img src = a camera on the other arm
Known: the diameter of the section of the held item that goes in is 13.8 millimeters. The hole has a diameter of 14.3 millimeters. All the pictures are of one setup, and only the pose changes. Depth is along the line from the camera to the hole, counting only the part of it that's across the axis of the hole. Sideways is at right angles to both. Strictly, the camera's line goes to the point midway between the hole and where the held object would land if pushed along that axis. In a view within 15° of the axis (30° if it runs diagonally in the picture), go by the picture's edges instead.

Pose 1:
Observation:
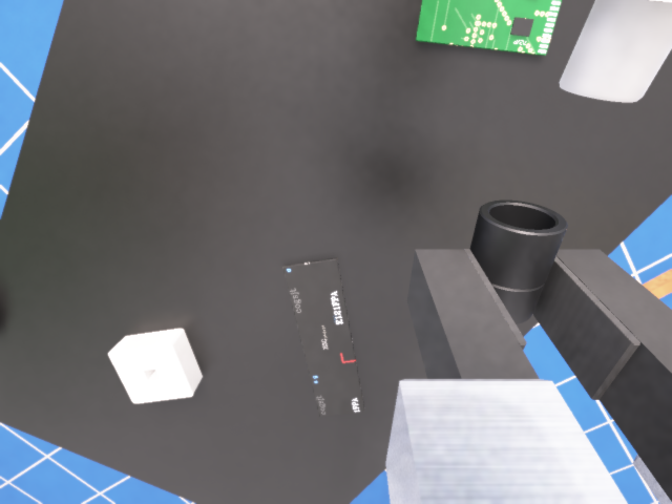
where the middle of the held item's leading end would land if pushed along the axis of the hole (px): (550, 219)
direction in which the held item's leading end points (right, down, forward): [-0.07, 0.78, 0.62]

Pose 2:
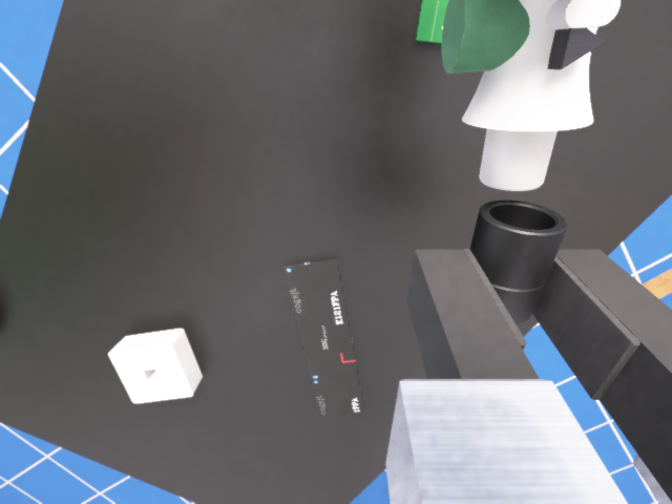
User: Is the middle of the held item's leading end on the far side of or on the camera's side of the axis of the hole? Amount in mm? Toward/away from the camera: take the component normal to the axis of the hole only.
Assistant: 2.2 mm to the far side
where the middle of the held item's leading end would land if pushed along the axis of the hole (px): (502, 207)
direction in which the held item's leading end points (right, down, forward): [0.06, 0.86, 0.51]

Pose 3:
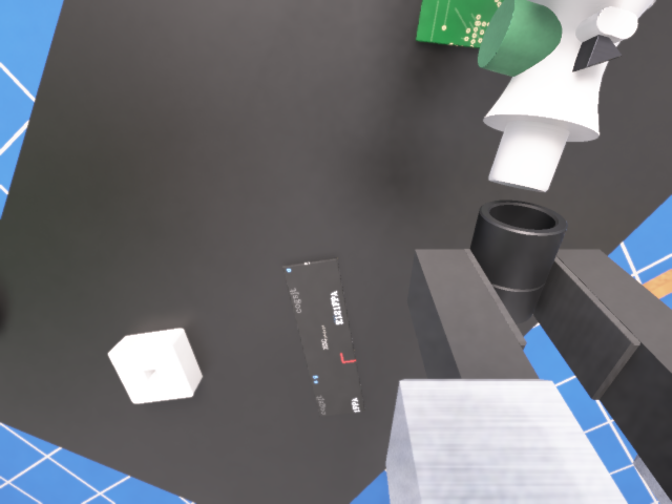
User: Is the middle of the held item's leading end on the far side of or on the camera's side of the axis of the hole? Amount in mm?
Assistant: 7.6 mm to the far side
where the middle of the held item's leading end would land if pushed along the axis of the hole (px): (511, 201)
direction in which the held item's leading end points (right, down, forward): [-0.23, 0.94, 0.24]
